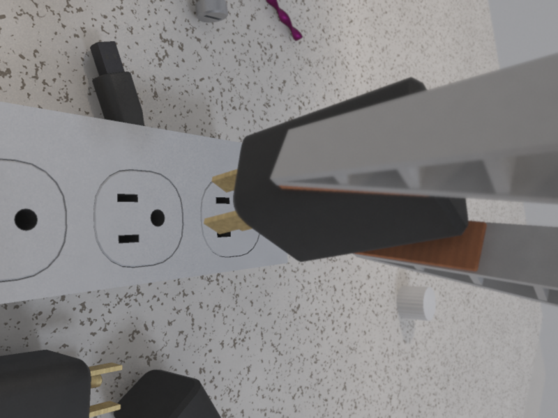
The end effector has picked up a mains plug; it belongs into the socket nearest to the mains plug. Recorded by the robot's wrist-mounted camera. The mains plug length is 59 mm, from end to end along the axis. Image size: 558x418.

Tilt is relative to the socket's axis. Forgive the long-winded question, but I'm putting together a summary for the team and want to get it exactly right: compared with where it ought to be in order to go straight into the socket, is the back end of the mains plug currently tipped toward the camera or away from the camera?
Away
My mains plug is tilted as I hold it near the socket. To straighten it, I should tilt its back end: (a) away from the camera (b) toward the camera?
b
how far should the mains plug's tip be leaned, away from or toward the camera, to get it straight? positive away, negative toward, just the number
+7°
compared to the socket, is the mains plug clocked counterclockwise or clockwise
clockwise
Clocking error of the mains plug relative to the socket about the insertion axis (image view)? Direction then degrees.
CW 26 deg
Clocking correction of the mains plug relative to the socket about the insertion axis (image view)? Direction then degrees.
CCW 26 deg
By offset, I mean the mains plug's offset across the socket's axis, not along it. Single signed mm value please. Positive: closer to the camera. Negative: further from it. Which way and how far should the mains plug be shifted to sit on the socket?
2
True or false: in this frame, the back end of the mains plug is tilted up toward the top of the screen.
True
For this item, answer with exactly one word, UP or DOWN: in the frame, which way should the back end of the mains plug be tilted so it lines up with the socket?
DOWN
